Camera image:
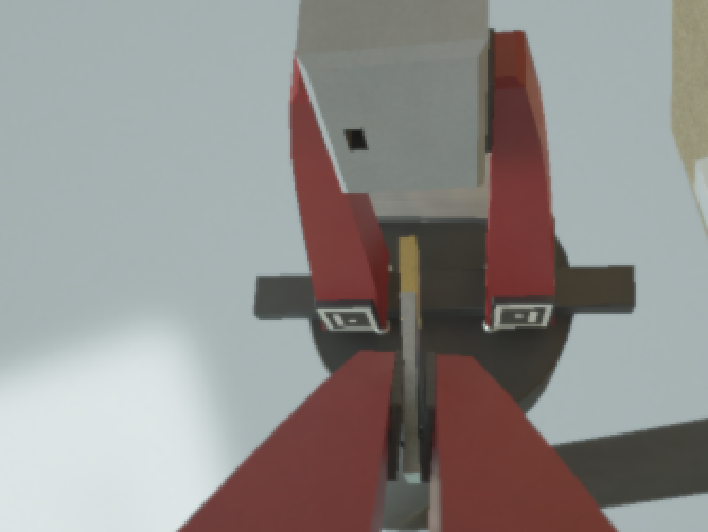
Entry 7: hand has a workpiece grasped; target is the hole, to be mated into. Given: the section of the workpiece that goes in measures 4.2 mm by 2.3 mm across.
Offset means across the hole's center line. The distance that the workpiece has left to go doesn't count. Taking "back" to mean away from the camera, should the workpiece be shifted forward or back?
back
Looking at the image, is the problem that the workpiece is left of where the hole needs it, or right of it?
It's right of it.
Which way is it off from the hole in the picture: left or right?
Right
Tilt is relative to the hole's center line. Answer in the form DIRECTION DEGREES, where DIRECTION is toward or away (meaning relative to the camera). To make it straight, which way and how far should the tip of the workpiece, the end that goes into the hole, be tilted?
toward 3
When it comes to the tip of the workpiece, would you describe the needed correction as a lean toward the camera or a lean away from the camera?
Toward
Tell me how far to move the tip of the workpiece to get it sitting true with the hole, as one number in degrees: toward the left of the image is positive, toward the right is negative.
-3°
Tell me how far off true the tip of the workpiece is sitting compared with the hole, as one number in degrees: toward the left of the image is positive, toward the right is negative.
3°
